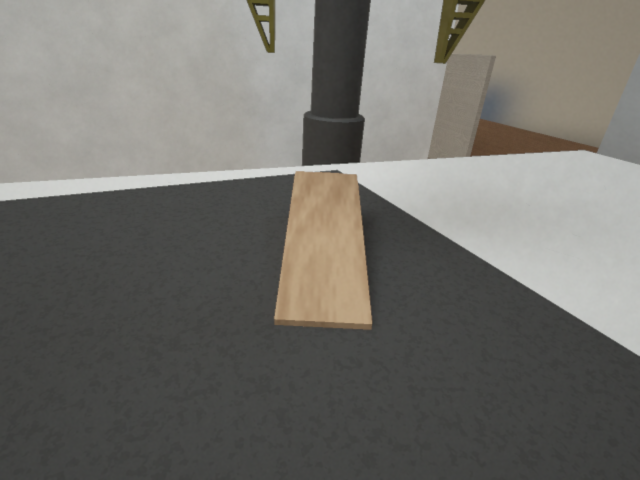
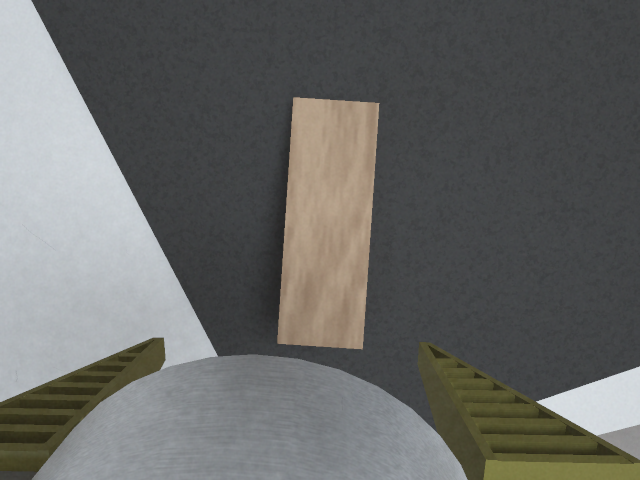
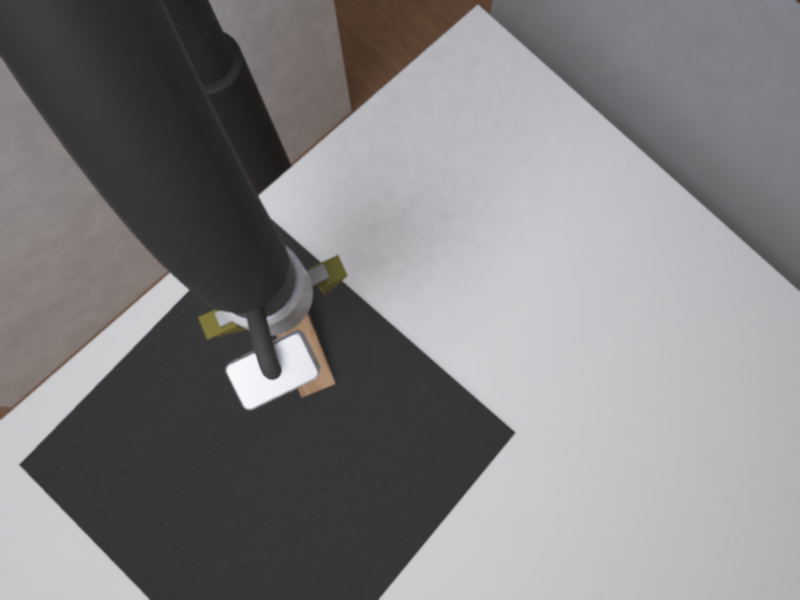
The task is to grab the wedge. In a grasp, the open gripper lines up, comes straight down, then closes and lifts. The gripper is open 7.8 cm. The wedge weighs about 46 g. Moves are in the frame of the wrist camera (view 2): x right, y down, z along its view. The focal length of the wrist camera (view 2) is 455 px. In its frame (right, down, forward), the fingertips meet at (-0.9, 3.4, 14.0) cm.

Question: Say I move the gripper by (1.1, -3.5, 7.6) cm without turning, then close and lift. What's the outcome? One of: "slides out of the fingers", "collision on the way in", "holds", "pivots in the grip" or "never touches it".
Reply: holds
